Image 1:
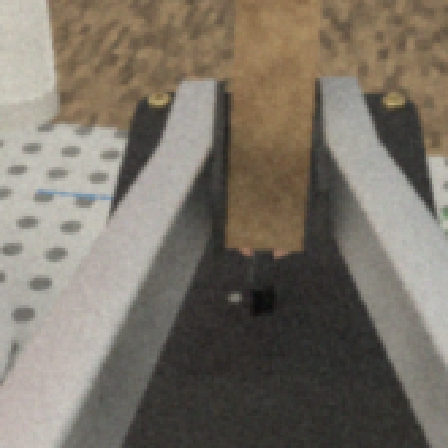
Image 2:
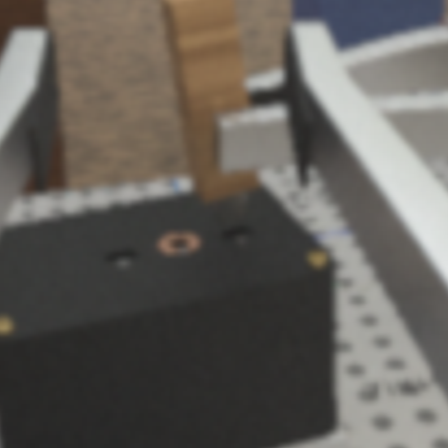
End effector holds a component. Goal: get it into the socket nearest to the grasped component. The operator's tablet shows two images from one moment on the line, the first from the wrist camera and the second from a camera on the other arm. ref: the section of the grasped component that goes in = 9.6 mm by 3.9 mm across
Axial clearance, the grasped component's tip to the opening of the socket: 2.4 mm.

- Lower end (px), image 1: (260, 284)
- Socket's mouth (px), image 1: (263, 299)
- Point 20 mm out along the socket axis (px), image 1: (262, 206)
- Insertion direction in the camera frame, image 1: [0.00, 0.84, 0.55]
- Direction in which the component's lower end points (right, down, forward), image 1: [-0.06, 0.87, 0.48]
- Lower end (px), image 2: (231, 226)
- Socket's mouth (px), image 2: (235, 232)
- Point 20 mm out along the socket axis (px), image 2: (232, 169)
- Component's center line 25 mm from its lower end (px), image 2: (219, 146)
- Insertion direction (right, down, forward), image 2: [0.07, 0.93, 0.35]
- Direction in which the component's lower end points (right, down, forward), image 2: [0.16, 0.93, 0.32]
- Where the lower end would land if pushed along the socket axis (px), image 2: (232, 233)
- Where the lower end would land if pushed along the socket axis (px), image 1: (260, 295)
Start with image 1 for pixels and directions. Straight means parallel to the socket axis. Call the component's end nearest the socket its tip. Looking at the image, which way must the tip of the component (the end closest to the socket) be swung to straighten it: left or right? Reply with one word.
right
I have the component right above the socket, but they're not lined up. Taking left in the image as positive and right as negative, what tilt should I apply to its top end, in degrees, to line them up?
3°
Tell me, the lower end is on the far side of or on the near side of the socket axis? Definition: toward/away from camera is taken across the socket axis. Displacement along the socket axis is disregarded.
Far side
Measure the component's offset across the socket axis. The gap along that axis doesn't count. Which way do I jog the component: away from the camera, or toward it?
toward
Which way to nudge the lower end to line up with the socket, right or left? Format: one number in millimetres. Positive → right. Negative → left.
0.5
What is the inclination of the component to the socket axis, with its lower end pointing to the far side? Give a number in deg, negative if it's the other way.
-4
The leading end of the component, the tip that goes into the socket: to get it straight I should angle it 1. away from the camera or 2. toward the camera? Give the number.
1
